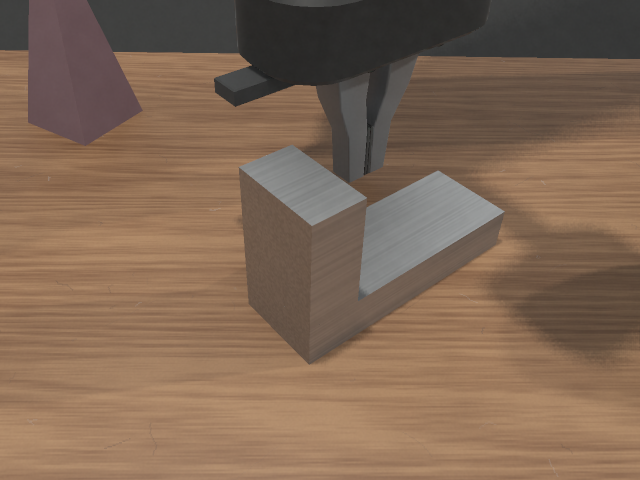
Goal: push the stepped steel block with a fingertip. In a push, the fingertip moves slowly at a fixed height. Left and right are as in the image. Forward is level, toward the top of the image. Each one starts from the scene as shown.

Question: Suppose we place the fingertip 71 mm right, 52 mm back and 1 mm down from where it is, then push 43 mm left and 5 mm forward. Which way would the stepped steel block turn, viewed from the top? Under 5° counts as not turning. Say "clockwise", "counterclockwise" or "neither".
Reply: counterclockwise

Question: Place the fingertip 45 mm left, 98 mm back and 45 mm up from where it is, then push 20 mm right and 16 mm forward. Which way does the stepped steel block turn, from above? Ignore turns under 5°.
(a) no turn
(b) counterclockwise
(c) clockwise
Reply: a

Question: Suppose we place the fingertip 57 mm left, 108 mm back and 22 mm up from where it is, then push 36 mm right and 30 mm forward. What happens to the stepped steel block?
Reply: It slides along with almost no turn.
